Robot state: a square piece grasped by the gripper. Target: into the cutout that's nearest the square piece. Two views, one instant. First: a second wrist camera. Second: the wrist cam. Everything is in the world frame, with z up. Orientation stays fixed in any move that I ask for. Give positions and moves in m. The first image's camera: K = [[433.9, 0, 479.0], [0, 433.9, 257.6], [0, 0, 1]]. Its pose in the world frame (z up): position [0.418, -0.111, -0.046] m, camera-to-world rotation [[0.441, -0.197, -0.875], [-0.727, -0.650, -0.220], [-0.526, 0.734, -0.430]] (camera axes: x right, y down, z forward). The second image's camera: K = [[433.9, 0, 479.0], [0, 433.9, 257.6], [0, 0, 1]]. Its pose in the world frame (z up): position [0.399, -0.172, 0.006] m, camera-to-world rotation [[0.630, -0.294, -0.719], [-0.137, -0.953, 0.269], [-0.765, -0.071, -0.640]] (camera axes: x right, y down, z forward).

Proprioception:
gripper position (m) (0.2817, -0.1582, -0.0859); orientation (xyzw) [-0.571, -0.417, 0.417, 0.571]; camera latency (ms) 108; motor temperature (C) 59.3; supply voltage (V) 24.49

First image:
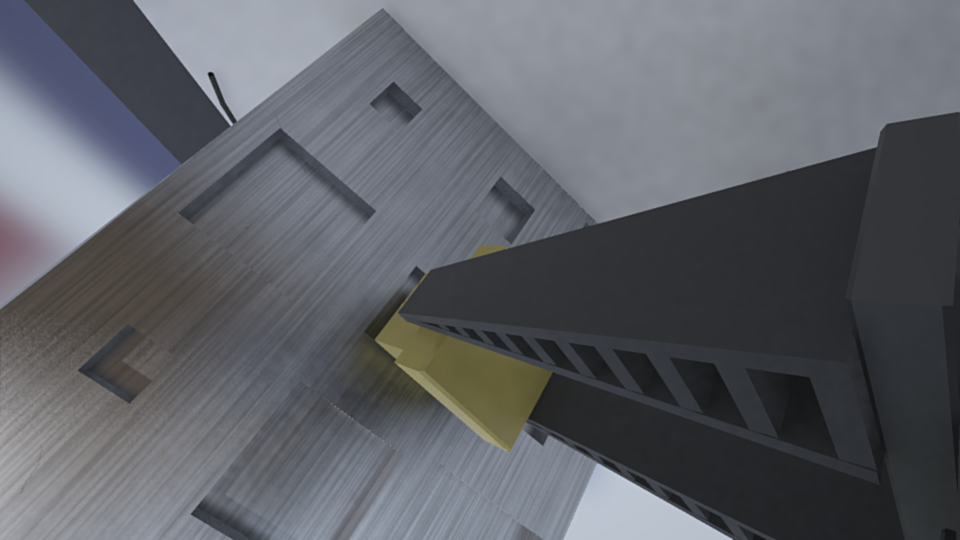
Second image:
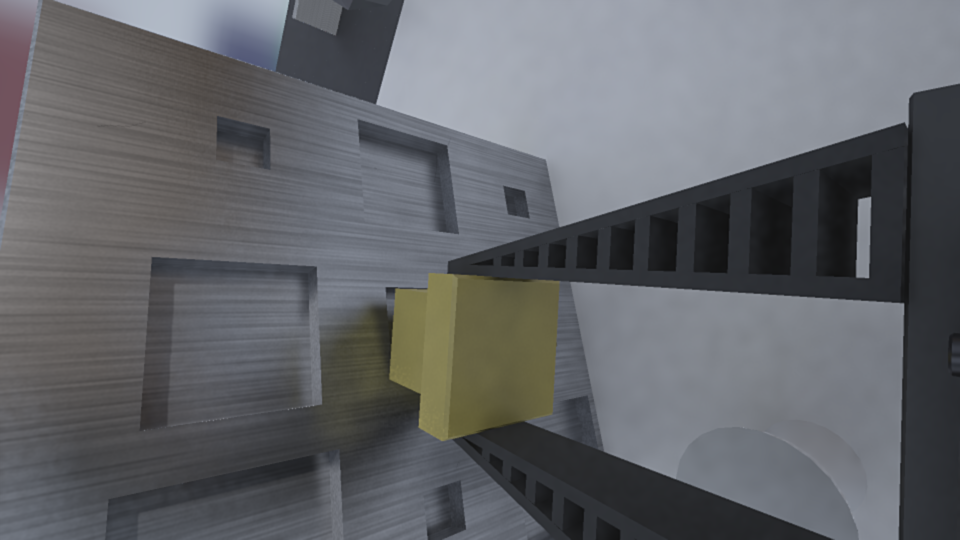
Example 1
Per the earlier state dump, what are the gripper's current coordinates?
(0.2817, -0.1582, -0.0859)

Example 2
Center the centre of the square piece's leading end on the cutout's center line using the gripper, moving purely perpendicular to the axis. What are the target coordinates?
(0.2817, -0.1561, -0.0878)
